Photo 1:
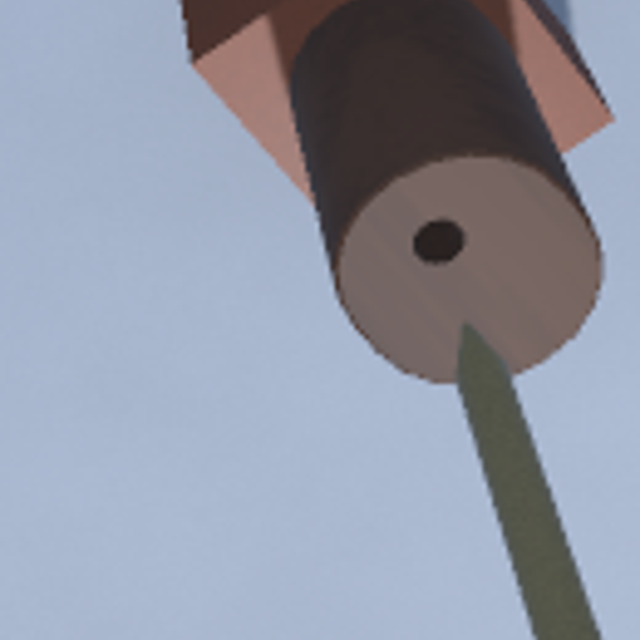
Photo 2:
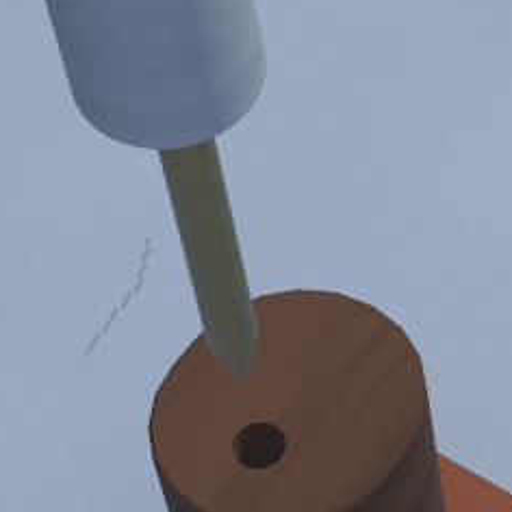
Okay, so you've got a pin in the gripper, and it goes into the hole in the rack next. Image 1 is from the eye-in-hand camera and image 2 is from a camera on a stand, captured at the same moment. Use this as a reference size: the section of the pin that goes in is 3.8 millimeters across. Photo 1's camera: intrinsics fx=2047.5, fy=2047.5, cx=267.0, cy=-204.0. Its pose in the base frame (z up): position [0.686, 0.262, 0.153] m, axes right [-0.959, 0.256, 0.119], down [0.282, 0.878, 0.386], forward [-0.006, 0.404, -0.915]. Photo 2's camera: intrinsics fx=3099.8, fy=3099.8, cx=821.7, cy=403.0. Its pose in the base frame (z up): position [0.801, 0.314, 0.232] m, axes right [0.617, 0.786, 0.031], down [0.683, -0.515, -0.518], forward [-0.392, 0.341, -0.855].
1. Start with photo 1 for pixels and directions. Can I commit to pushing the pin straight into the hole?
Yes. It's lined up and straight, so slide it straight in.
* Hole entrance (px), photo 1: [439, 242]
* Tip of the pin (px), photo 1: [465, 324]
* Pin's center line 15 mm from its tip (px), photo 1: [511, 466]
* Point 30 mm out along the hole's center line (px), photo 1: [531, 518]
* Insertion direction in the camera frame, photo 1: [-0.12, -0.39, 0.91]
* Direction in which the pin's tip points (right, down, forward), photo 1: [-0.11, -0.39, 0.91]
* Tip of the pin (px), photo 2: [242, 377]
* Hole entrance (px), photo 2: [259, 445]
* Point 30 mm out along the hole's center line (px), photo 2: [205, 225]
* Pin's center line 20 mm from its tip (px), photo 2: [205, 225]
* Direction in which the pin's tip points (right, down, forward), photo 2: [-0.03, 0.52, 0.86]
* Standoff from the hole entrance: 10.2 mm
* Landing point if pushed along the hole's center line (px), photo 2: [259, 446]
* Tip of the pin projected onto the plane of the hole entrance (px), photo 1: [438, 242]
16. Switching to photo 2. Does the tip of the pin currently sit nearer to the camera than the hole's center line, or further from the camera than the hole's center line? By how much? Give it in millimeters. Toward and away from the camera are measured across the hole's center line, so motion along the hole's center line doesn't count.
0.1 mm nearer
